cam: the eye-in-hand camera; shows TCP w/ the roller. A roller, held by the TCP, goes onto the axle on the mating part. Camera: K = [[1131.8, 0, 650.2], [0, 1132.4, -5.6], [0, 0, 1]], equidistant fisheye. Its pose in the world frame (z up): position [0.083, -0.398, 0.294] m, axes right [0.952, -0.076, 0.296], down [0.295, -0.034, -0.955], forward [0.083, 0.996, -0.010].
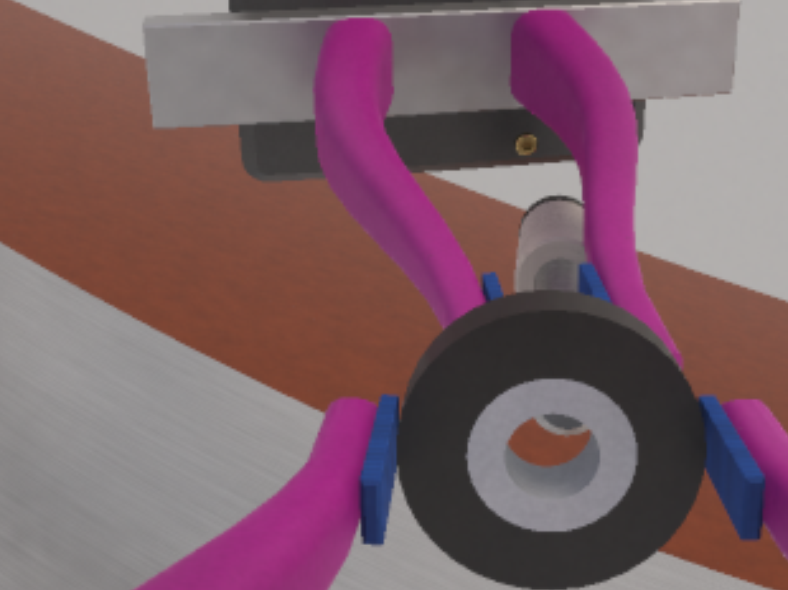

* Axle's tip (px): (567, 404)
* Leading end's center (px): (547, 426)
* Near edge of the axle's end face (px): (566, 378)
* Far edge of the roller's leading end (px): (552, 552)
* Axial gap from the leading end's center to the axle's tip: 3 mm
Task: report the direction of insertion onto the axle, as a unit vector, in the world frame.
[0.00, 1.00, -0.05]
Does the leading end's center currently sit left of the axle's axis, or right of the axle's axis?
Left
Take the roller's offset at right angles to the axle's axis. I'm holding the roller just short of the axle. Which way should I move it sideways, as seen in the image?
Right.
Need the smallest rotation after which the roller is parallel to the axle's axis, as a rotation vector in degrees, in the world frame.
[1, 0, -3]
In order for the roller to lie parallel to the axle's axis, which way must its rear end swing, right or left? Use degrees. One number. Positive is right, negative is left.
-3
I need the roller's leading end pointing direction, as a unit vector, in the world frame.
[-0.05, 1.00, -0.06]
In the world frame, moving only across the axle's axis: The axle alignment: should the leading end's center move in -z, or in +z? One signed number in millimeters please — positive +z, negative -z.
2
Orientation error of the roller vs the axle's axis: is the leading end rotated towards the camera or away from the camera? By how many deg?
0 deg
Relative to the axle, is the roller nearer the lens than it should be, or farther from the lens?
Farther
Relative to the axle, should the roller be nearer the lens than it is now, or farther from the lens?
Nearer
